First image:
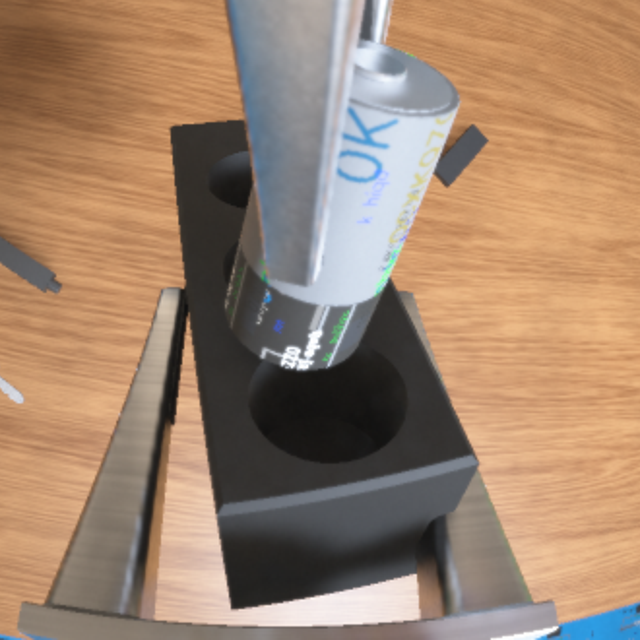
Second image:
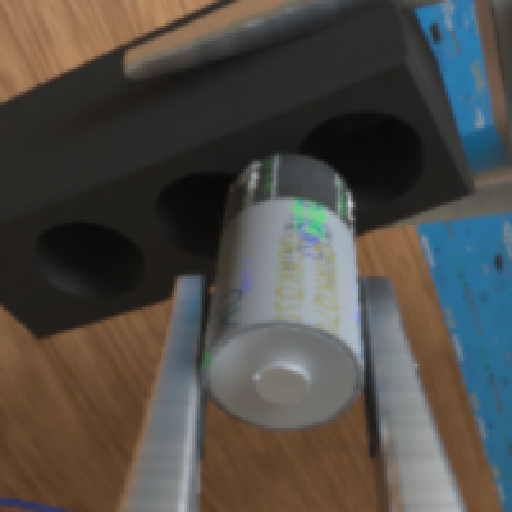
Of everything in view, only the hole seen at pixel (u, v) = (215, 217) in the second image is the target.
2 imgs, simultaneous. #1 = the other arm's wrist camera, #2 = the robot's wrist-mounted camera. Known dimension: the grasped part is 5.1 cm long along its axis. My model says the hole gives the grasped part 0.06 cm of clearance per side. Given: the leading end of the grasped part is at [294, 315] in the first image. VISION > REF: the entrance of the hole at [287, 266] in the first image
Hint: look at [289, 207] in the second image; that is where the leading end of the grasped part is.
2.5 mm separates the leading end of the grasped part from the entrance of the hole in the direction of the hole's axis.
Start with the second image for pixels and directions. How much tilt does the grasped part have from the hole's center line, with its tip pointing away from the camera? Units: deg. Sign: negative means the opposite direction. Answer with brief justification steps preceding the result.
If it were straight, the grasped part would be seen about 45° from end-on
It's seen about 34° from end-on
Its tail end leans 45 - 34 = 11° toward the camera, so its tip points away from the camera
Answer: 11

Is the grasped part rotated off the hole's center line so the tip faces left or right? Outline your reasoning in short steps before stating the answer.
Tip at [289, 207]
50 mm back along its center line: [282, 380]
If it were straight, that would be at [297, 415]
The difference has a component of 17.4 px left
At about 6.14 px/mm, that's 17.4 / 6.14 = 2.8 mm
Its tail end leans asin(2.8 / 50) = 3° that way, so its tip points right
Answer: Right

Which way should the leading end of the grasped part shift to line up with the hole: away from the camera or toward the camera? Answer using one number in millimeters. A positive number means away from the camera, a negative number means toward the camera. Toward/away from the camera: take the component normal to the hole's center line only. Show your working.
The second image: tip at [289, 207], hole at [215, 217]
The first image: tip at [294, 315], hole at [287, 266]
Let g be the gap along the axis, d the offset away from the second image's camera, and s the offset to the right in the second image
s ≈ 15.6 mm
In the second image it looks -2.9 mm out along the axis: 0.72 g + 0.69 d - 0.04 s = -2.9
In the first image it looks 1.5 mm across the axis (right is positive): -0.96 d - 0.27 s = 1.5
Solving: g = 2.5 mm, d = -6.0 mm
Answer: 6.0
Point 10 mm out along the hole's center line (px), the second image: [213, 251]
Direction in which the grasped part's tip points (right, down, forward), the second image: [0.04, -0.43, 0.90]
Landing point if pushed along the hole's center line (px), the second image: [289, 198]
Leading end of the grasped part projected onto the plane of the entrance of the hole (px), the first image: [293, 324]
